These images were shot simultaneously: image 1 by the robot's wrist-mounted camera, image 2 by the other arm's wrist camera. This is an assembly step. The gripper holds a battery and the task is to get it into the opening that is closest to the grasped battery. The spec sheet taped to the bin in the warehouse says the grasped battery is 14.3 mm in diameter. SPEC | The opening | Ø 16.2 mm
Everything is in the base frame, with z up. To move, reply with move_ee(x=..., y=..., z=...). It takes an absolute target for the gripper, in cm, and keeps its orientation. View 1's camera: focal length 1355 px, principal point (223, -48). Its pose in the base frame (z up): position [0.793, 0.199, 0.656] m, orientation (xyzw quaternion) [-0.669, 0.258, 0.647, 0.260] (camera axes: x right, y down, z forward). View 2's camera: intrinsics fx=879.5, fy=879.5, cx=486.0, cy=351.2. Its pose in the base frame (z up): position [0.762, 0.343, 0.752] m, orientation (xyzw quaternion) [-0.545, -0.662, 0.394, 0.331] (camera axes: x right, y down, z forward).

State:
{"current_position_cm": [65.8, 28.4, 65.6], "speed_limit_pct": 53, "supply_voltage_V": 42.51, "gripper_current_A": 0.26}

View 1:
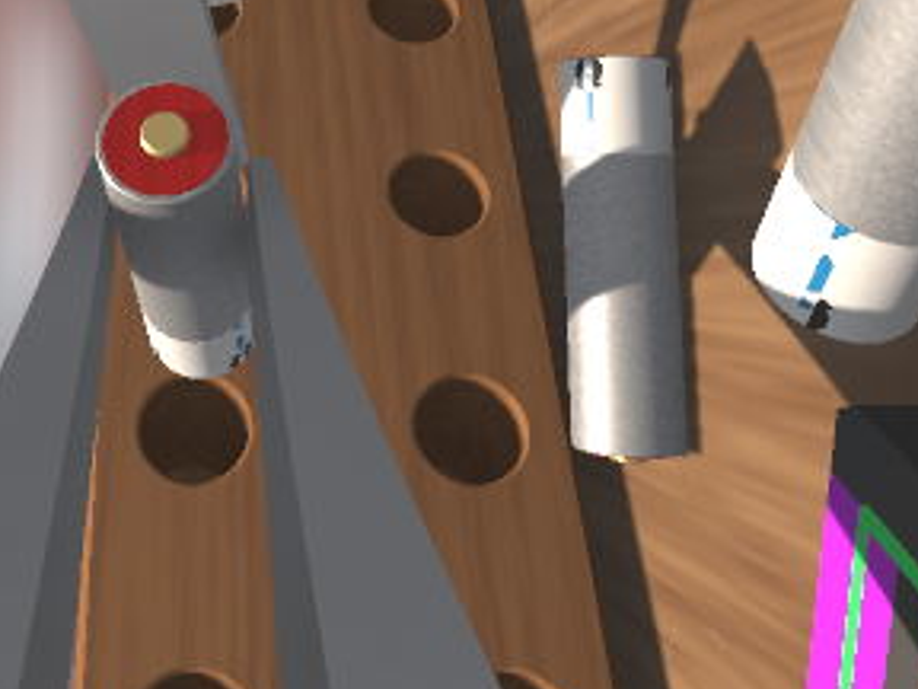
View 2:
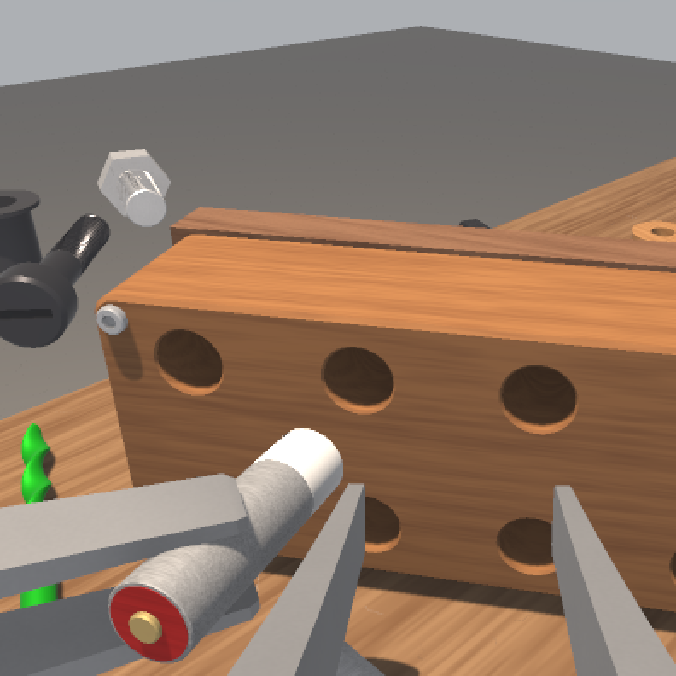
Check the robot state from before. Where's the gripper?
[65.8, 28.4, 65.6]

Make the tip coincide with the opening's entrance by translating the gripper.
move_ee(x=62.8, y=28.4, z=65.7)

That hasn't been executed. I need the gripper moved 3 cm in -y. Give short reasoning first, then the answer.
Now at [65.8, 28.4, 65.6]
Move by [0.0, -3.0, 0.0]
x: 65.8 + 0.0 = 65.8
y: 28.4 - 3.0 = 25.4
z: 65.6 + 0.0 = 65.6
So: move_ee(x=65.8, y=25.4, z=65.6)
